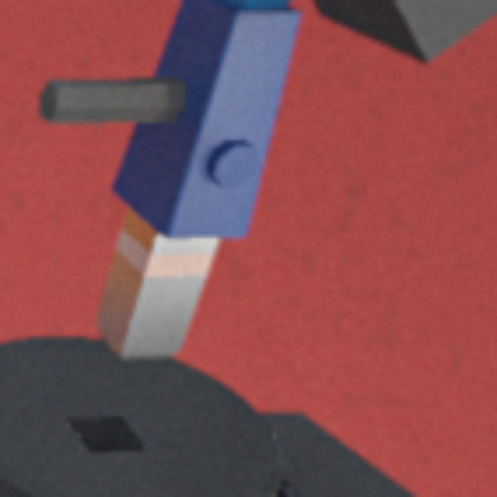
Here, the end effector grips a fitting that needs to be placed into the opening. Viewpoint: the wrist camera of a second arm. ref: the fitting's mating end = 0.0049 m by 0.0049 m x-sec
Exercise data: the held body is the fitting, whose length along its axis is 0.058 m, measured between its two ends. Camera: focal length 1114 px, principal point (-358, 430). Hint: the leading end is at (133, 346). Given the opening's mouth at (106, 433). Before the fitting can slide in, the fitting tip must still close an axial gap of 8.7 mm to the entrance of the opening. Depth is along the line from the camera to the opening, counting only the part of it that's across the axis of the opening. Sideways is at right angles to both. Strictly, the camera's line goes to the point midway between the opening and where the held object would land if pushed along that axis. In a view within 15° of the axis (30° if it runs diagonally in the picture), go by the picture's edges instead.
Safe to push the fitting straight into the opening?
Yes. It's lined up and straight, so push it straight in.
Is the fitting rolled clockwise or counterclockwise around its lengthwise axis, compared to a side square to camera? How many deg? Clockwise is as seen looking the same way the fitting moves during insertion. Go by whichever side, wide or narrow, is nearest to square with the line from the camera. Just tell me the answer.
Counterclockwise, 33°
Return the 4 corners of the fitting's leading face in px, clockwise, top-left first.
(100, 335), (145, 333), (168, 357), (121, 359)
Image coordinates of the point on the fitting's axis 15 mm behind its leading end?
(188, 171)
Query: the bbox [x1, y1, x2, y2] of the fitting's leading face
[100, 333, 168, 359]
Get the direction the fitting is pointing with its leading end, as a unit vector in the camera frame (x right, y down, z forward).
[-0.02, 0.82, 0.58]
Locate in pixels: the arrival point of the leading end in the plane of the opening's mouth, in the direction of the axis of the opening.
(106, 433)
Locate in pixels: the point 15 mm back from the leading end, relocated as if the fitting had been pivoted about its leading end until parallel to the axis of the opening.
(188, 171)
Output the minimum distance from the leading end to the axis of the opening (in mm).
0 mm
